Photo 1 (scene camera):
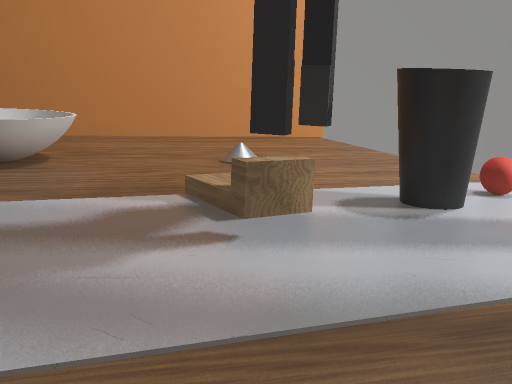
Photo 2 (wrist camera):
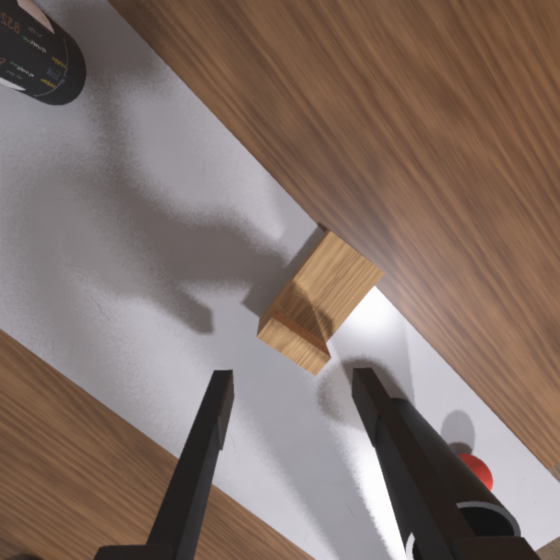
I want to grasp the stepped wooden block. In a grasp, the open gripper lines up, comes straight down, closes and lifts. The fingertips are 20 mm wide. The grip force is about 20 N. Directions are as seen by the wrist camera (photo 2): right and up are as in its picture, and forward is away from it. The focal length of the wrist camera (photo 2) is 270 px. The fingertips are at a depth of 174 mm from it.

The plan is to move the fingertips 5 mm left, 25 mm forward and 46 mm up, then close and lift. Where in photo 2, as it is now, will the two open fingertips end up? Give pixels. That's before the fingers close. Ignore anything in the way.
[232, 307] and [336, 306]

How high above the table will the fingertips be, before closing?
20 mm

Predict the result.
A finger catches its edge, and pushes it aside.

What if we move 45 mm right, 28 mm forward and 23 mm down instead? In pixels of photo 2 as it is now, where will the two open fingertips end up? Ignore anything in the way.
[300, 399] and [401, 397]

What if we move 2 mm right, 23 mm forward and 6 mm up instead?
[242, 362] and [346, 361]

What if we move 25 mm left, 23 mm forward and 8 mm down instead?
[204, 383] and [308, 381]

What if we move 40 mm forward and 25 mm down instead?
[242, 395] and [338, 393]
